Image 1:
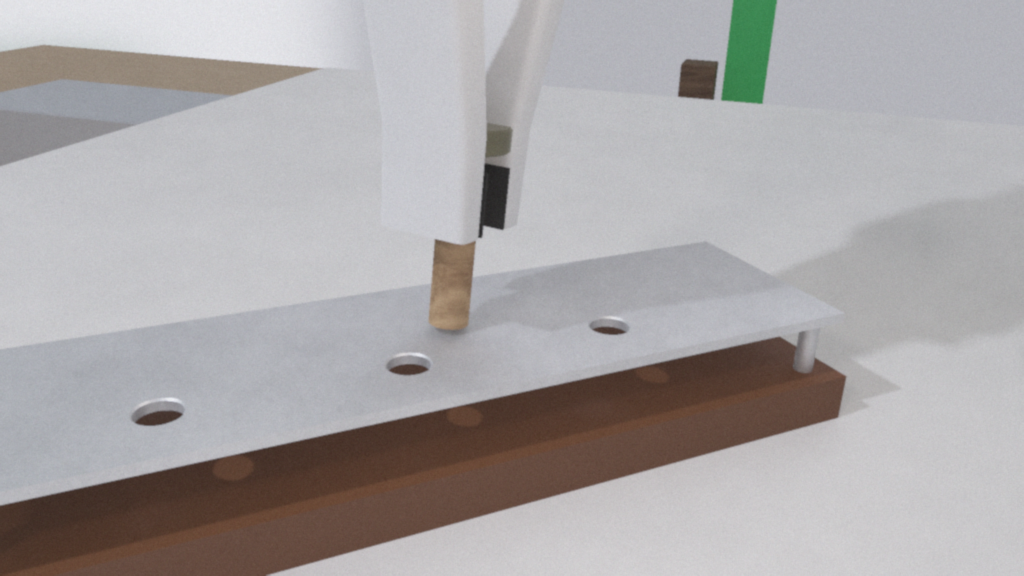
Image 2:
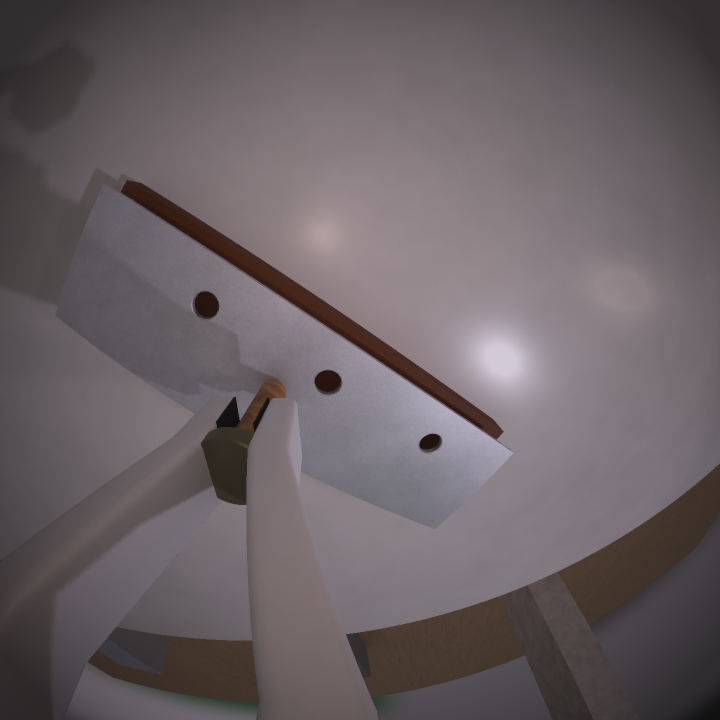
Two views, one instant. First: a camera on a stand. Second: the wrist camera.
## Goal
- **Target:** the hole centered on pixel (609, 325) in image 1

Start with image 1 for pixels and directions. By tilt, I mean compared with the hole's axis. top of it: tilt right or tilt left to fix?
left
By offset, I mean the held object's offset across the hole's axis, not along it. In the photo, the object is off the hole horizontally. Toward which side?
The left side
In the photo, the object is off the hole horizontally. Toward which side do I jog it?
The right side
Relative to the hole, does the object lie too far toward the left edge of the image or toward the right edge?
It lies too far toward the left edge.
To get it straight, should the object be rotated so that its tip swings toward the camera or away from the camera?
Away from the camera
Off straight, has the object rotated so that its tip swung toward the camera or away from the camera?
Toward the camera
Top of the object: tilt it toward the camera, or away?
Toward
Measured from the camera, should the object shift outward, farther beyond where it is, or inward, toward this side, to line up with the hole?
Outward
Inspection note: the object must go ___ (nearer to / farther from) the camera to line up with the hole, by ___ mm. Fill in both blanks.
Farther from, 5.5 mm
